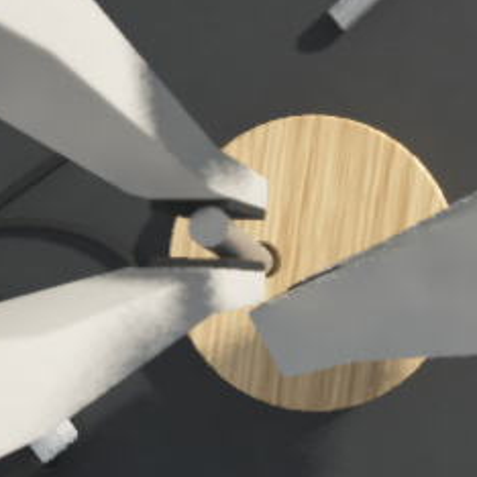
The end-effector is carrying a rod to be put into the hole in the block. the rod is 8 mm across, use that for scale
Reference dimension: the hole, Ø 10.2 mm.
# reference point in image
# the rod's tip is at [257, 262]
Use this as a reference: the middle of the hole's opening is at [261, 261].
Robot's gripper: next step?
Tilt the rod's back end 9.1° toward the bottom of the picture and 4.4° to the far side, pivoting on its tip. Shift the rod 4.9 mm to the far side. Then slide it straight in.
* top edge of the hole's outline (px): [260, 243]
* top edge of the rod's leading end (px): [257, 246]
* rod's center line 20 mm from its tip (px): [238, 248]
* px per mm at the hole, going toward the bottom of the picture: 3.5
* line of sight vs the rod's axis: 14.8°
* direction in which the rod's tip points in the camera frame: [0.05, 0.12, 0.99]
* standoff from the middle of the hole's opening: 21.5 mm
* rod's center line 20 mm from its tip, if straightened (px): [232, 262]
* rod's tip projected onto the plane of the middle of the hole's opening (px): [278, 261]
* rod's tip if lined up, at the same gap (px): [238, 261]
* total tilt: 10.1°
